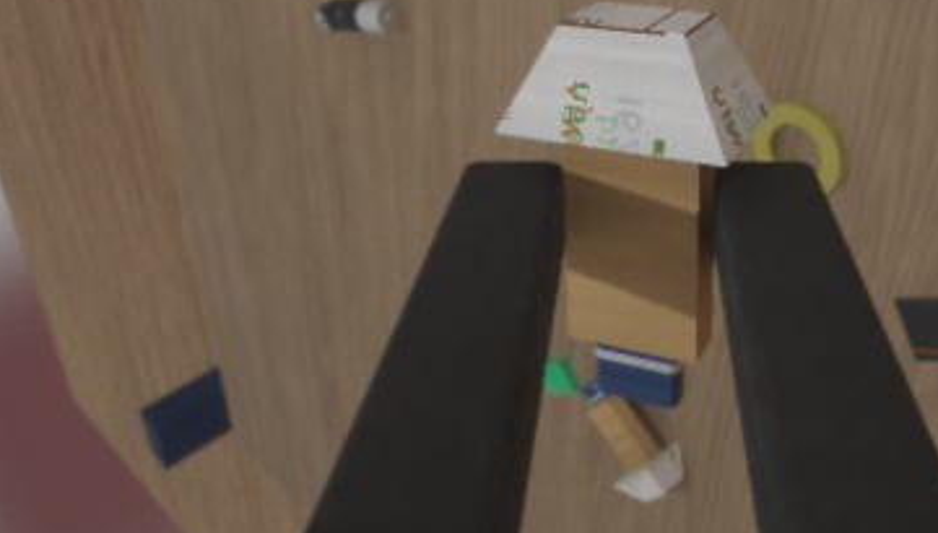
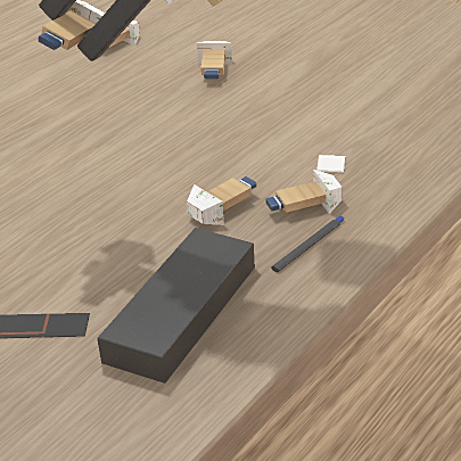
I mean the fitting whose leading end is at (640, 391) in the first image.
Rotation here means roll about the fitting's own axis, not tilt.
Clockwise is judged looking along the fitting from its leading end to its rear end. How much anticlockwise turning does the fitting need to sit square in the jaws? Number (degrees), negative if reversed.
-22
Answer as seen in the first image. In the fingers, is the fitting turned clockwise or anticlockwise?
Clockwise
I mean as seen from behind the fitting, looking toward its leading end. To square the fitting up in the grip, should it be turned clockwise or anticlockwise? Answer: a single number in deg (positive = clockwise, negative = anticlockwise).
-22
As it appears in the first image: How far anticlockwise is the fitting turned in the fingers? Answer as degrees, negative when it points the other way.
-22
